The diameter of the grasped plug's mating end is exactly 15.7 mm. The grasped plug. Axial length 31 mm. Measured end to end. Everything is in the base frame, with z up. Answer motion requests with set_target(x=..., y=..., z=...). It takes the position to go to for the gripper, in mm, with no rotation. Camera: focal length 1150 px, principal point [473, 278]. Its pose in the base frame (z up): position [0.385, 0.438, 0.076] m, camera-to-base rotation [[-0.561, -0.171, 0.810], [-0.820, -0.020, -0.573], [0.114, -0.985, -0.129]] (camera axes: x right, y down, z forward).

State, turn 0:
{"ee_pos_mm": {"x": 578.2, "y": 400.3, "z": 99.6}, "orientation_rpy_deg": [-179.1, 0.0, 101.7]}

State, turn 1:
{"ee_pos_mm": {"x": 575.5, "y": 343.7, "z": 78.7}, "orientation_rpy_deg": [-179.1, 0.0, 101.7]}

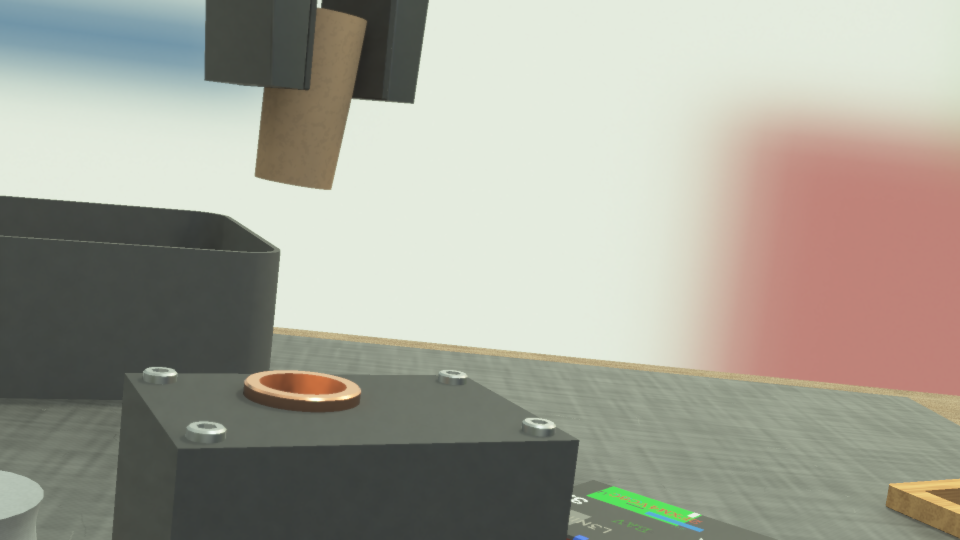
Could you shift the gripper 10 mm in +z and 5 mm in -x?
set_target(x=570.5, y=343.7, z=88.7)
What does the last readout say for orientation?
[-179.1, 0.0, 101.7]
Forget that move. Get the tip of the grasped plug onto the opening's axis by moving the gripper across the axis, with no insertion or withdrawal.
set_target(x=573.3, y=338.8, z=78.7)
